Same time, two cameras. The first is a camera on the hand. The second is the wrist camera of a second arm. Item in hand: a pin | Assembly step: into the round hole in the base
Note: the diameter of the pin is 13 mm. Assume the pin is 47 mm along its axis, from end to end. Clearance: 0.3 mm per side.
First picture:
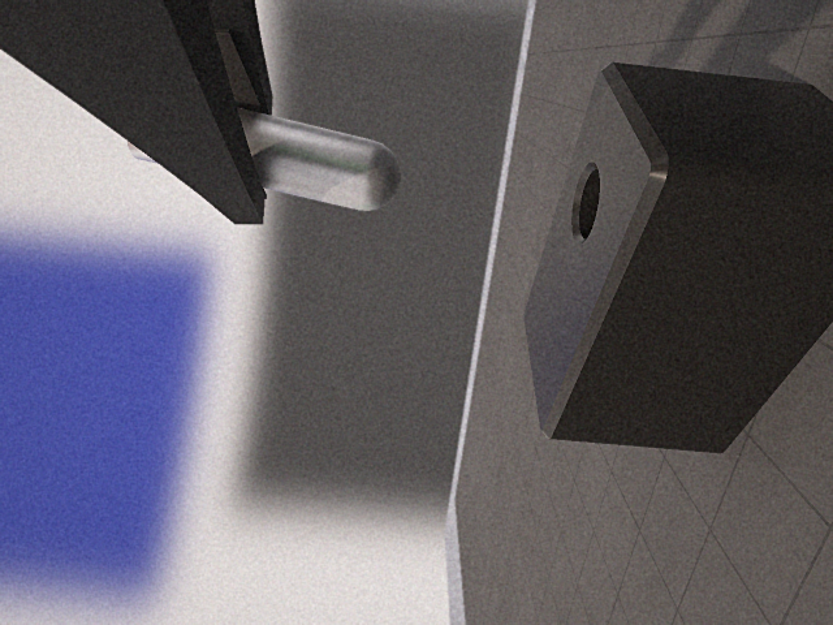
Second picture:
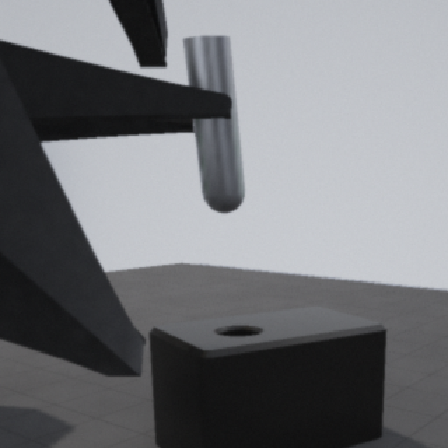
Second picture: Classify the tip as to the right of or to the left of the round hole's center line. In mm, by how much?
left, 3.1 mm
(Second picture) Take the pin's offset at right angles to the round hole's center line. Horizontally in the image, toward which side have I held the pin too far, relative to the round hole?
The left.
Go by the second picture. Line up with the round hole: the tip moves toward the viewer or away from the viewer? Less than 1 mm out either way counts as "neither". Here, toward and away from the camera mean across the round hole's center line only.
toward
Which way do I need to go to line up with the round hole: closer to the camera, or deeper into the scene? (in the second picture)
Closer to the camera.
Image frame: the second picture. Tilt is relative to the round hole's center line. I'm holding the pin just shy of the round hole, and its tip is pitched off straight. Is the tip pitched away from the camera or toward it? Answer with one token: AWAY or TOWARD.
AWAY
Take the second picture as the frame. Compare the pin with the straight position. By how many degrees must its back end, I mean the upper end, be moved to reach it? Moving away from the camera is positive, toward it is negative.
+6°
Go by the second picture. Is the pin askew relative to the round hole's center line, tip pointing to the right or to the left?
right
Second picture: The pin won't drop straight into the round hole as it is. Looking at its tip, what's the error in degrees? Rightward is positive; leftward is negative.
+5°
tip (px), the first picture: [399, 183]
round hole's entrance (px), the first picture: [584, 203]
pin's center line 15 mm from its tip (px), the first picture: [320, 164]
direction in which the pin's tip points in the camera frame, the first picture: [0.97, 0.21, 0.09]
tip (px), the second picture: [226, 212]
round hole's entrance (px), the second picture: [239, 330]
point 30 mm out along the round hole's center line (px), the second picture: [236, 234]
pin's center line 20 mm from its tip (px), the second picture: [218, 142]
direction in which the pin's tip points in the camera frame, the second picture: [0.06, 0.93, 0.37]
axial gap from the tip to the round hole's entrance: 36.3 mm
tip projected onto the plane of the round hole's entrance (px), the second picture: [229, 329]
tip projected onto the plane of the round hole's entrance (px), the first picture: [590, 203]
